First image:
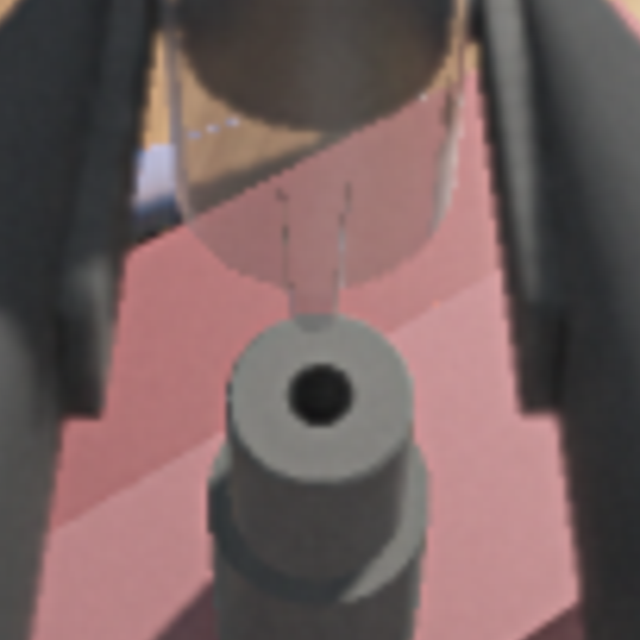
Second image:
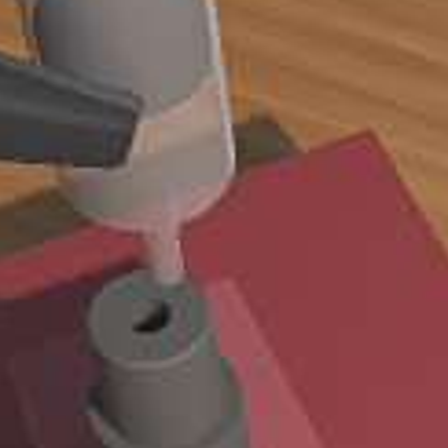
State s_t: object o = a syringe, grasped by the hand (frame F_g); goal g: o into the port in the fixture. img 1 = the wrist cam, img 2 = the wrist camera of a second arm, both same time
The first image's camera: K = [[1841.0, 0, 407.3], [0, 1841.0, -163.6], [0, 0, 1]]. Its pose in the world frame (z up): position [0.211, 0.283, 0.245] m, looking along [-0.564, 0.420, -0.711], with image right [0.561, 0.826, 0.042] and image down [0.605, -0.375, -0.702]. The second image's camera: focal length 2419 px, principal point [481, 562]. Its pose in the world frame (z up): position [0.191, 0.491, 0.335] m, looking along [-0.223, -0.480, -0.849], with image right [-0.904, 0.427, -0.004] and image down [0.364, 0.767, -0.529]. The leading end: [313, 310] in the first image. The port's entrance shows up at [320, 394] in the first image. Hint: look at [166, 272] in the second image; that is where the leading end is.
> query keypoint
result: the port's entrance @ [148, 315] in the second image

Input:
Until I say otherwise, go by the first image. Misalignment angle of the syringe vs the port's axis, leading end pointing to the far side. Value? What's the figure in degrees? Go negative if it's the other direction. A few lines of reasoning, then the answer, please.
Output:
If it were straight, the syringe would be seen about 30° from end-on
It's seen about 30° from end-on
Its rear end leans 30 - 30 = 0°
So: 0
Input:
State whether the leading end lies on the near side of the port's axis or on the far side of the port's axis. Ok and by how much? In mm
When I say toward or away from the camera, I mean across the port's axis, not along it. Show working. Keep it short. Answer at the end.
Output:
The first image: leading end at [313, 310], port at [320, 394]
The second image: leading end at [166, 272], port at [148, 315]
Let g be the gap along the axis, d the offset away from the first image's camera, and s the offset to the right in the first image
s ≈ -0.6 mm
In the first image it looks 6.0 mm out along the axis: 0.47 g + 0.88 d = 6.0
In the second image it looks 4.4 mm out along the axis: 0.62 g - 0.27 d - 0.73 s = 4.4
Solving: g = 7.6 mm, d = 2.8 mm
So: Far side, 2.8 mm
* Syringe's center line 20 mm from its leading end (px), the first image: [314, 153]
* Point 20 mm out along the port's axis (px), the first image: [323, 251]
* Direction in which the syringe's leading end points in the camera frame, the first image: [-0.04, 0.70, 0.71]
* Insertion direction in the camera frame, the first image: [-0.04, 0.70, 0.71]
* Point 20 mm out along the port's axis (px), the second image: [125, 201]
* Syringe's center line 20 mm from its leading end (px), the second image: [144, 152]
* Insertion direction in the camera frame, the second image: [0.00, 0.53, 0.85]
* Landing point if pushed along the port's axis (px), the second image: [173, 313]
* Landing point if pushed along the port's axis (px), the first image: [312, 361]
